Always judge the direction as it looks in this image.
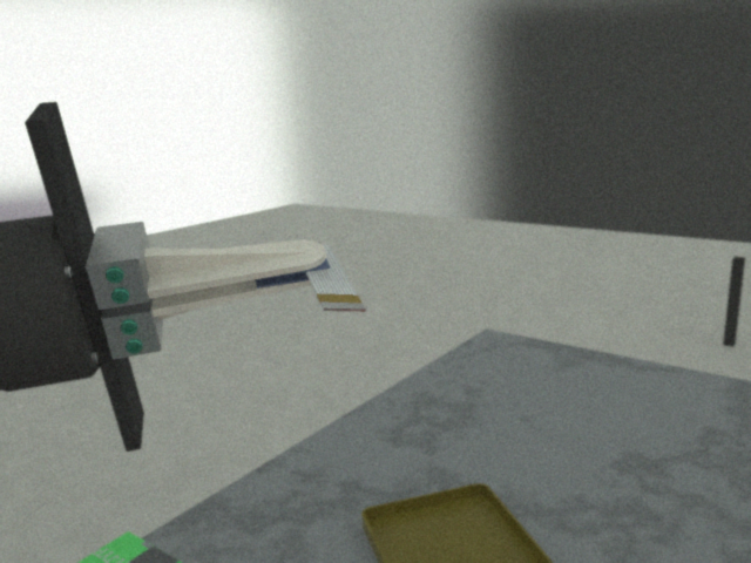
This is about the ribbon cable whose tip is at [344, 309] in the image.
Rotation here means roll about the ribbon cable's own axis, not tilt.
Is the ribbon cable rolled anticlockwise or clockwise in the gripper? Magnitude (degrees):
14° clockwise
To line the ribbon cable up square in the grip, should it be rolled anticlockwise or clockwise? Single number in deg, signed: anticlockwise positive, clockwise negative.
+14
